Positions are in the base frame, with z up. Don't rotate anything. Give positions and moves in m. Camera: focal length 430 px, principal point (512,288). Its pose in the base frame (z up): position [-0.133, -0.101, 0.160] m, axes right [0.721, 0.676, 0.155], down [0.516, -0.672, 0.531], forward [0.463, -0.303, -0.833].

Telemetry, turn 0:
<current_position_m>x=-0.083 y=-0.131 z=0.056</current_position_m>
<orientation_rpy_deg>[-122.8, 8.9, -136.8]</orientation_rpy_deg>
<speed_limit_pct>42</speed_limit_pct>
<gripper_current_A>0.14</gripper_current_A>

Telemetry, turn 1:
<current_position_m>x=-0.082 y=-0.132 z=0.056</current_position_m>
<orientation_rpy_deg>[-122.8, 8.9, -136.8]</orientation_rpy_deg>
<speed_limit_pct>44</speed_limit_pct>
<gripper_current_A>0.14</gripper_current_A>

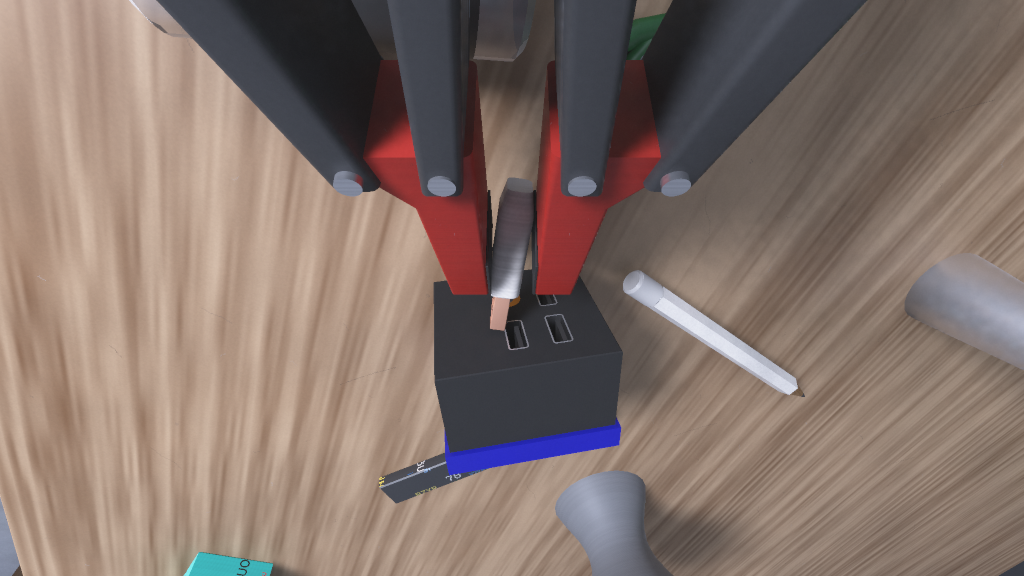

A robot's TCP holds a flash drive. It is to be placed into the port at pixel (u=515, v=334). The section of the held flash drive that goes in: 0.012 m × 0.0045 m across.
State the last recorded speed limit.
44%

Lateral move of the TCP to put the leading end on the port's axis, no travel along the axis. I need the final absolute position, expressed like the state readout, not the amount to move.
x=-0.079 y=-0.129 z=0.063
